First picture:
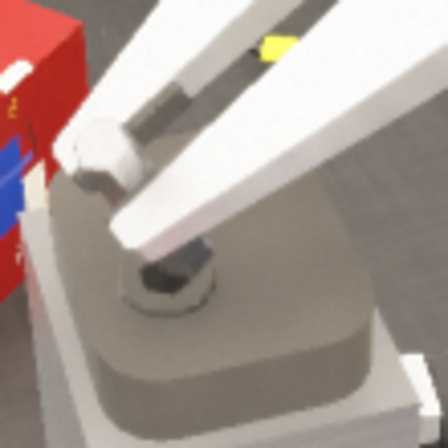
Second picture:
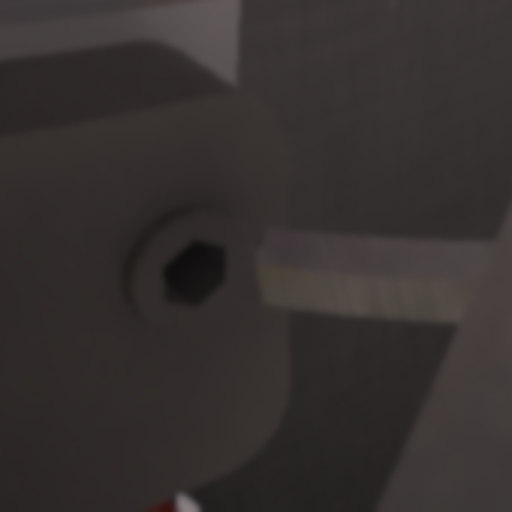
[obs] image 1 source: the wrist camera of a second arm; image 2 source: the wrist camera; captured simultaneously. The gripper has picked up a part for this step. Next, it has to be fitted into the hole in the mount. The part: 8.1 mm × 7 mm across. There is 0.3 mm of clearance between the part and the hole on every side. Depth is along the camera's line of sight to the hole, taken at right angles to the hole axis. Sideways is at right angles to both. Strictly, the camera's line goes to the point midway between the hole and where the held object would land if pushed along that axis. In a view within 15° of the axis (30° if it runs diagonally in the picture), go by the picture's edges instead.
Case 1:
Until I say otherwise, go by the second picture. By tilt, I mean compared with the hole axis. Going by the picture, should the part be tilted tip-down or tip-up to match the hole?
tip-up

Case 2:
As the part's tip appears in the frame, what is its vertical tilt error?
Tip tilted down

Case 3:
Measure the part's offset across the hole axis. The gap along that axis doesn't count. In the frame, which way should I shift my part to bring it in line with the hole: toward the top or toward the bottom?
bottom

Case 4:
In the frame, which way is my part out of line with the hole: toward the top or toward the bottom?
top

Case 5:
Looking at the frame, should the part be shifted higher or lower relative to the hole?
Lower

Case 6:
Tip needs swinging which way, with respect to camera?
Away from the camera.
